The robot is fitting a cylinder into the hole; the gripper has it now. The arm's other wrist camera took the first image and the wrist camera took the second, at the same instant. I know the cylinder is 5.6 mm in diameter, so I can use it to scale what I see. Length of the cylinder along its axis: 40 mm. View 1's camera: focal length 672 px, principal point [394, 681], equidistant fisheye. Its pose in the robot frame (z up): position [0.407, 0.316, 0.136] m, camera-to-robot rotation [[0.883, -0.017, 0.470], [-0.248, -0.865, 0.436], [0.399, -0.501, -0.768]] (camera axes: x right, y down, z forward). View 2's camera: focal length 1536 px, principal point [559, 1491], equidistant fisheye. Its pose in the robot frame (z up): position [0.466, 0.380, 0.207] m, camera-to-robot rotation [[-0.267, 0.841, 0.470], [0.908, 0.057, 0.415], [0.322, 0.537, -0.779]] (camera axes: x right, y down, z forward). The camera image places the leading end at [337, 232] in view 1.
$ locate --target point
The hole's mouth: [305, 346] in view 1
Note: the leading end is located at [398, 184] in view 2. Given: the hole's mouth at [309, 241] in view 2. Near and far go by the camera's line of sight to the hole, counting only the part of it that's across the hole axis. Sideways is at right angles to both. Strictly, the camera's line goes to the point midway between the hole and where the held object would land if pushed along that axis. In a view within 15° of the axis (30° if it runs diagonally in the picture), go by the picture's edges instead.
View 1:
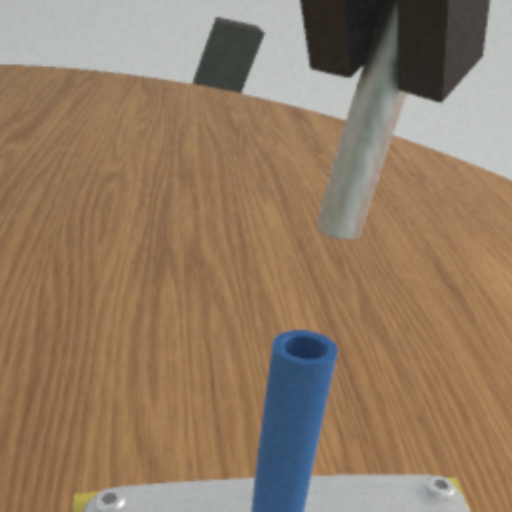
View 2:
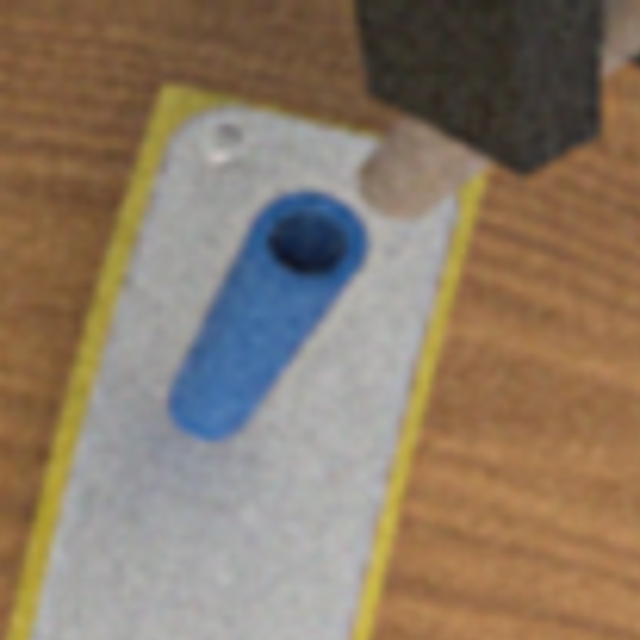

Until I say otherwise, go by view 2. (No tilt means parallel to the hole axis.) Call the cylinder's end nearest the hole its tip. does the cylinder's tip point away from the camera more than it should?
yes
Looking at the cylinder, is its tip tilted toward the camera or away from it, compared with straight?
away
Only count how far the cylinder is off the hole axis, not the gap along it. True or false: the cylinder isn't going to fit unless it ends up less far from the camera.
False
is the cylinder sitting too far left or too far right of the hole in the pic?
too far right
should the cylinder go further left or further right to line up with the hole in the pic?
further left
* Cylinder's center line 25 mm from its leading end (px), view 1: [396, 46]
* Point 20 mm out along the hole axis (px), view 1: [333, 211]
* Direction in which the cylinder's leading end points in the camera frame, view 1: [-0.29, 0.54, 0.79]
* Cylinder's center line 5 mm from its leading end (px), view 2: [425, 159]
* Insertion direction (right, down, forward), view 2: [-0.36, -0.38, 0.85]
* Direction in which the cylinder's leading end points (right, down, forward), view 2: [-0.40, -0.45, 0.80]
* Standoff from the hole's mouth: 16 mm
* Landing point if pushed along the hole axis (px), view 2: [336, 269]
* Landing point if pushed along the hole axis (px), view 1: [315, 337]
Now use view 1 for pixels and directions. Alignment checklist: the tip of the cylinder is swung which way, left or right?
left
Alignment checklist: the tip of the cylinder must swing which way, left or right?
right
